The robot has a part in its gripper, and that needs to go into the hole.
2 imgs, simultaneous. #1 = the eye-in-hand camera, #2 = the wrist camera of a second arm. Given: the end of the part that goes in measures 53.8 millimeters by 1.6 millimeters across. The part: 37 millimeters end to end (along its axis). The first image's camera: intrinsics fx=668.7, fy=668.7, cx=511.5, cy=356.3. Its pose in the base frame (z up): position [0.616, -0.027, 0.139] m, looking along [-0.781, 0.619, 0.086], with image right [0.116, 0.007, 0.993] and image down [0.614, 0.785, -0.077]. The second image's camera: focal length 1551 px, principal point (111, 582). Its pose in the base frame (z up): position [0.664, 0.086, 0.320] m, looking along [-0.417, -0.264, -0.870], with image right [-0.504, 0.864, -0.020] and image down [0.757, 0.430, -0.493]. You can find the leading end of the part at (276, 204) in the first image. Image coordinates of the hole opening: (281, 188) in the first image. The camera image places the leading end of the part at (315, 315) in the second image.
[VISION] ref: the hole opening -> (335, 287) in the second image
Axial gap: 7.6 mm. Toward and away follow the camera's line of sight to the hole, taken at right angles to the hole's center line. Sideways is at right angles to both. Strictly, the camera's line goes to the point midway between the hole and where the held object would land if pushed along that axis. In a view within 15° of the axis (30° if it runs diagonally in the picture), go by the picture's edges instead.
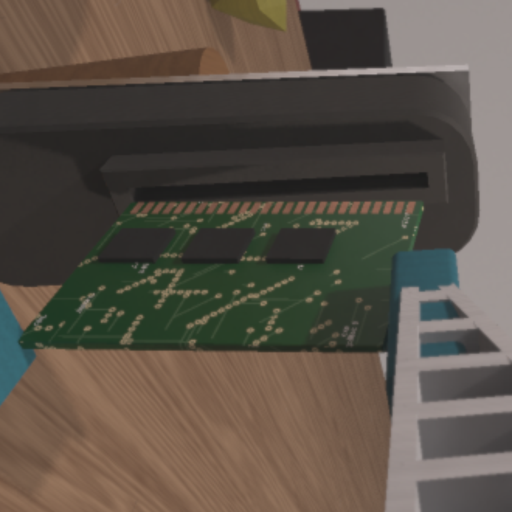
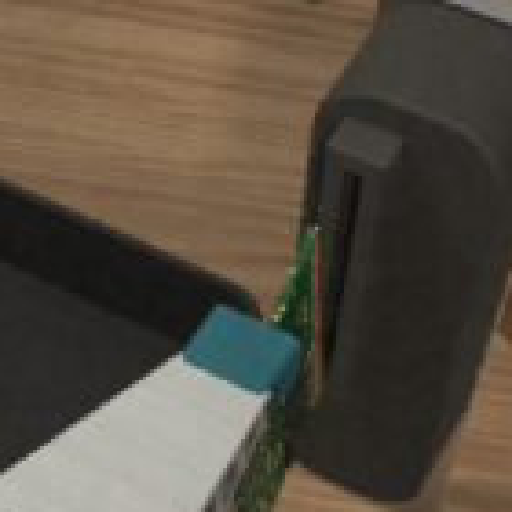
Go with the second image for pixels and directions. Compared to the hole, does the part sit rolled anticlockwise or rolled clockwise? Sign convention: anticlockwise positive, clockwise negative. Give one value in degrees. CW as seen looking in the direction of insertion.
2.1

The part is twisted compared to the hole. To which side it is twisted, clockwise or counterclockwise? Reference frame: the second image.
Counterclockwise

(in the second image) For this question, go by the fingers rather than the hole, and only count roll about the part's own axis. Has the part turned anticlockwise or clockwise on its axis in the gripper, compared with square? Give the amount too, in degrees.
2.7° anticlockwise

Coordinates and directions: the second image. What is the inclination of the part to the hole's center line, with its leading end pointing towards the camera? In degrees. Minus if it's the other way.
7.7

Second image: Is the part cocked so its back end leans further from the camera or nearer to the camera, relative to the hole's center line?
Further

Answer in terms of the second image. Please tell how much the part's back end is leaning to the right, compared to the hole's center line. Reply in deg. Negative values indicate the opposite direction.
9.4

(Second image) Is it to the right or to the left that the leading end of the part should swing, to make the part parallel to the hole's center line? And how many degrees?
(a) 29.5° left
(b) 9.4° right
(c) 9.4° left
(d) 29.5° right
b

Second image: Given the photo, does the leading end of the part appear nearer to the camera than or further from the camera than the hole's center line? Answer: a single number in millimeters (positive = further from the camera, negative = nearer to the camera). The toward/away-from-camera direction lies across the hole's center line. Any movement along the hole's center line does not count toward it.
0
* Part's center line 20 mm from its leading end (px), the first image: (238, 273)
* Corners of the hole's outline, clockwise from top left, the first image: (126, 188), (427, 172), (428, 187), (133, 204)
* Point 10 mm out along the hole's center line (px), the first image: (273, 211)
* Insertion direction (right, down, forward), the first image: [-0.12, -0.61, 0.78]
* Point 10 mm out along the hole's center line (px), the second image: (309, 326)
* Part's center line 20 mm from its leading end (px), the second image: (274, 413)
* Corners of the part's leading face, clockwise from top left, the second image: (309, 227), (318, 230), (320, 389), (312, 387)
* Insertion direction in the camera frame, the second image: [0.50, -0.76, 0.42]
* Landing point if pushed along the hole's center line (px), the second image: (335, 286)
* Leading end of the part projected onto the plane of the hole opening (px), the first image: (282, 187)
